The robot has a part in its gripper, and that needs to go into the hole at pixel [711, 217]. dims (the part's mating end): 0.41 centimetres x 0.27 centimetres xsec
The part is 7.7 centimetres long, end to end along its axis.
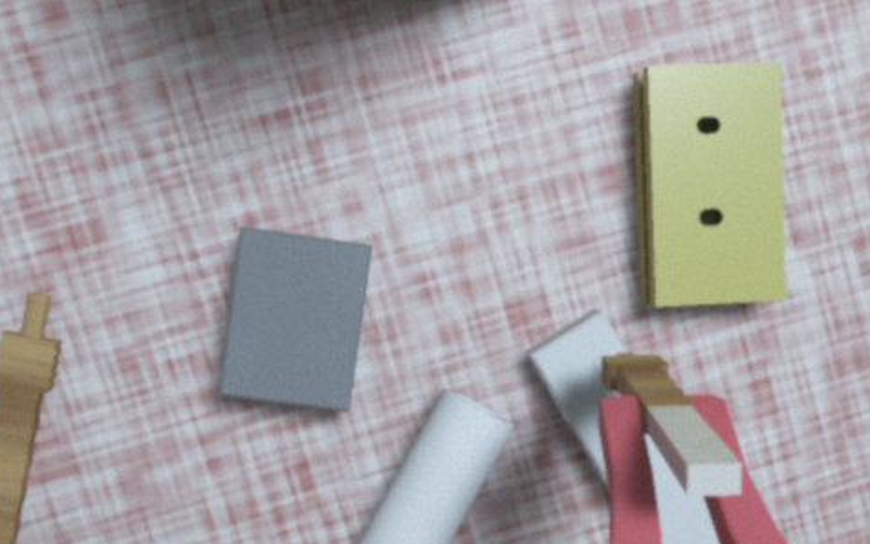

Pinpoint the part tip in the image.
(624, 359)

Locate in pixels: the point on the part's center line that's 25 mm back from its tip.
(645, 387)

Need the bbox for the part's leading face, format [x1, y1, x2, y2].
[613, 351, 635, 366]

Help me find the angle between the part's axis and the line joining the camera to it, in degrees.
13

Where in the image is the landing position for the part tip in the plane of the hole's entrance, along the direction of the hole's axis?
(617, 356)

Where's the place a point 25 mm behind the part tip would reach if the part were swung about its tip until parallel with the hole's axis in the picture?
(659, 375)

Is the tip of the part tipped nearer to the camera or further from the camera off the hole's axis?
Further

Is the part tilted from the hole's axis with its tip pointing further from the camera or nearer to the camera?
Further

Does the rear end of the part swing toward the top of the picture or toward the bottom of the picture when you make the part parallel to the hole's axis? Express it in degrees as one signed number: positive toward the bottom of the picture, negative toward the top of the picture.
-5

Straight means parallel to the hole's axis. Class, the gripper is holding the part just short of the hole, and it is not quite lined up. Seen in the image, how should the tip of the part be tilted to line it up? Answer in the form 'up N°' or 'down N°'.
down 5°

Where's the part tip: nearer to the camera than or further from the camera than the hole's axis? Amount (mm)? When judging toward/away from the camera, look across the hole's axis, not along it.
12.6 mm nearer

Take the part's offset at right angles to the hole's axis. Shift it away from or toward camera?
Away

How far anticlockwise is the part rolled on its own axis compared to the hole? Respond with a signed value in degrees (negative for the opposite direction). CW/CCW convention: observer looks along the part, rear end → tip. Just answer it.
-1
